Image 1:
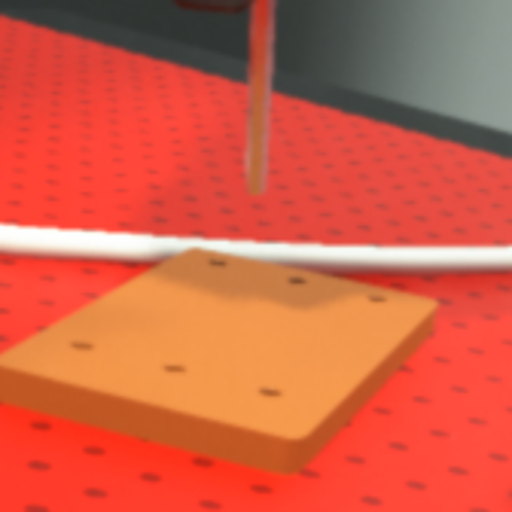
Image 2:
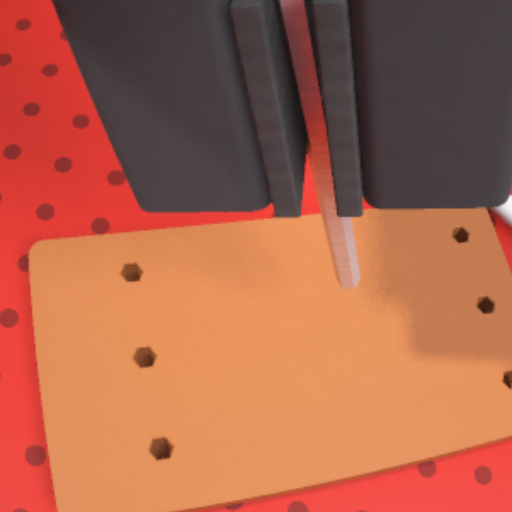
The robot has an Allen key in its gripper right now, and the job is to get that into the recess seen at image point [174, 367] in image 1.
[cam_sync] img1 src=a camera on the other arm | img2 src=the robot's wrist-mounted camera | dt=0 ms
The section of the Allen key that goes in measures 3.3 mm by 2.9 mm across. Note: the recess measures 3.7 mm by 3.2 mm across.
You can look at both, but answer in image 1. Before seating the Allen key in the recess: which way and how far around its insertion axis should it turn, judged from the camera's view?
counterclockwise 15.7°
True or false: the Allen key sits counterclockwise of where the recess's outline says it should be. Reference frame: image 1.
False.
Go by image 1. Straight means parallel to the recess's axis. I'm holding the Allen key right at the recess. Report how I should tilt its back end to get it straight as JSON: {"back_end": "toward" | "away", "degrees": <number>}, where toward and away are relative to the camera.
{"back_end": "away", "degrees": 19.0}
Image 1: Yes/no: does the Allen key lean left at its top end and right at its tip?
yes
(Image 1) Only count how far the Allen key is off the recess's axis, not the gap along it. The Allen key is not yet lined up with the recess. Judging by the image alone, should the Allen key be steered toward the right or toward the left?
Toward the left
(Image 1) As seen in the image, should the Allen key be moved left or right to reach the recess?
Left
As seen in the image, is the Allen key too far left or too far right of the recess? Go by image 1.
Too far right
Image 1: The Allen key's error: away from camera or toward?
Away from the camera.
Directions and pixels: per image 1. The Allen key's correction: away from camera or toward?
Toward the camera.
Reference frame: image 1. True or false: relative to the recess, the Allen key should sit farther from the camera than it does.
False
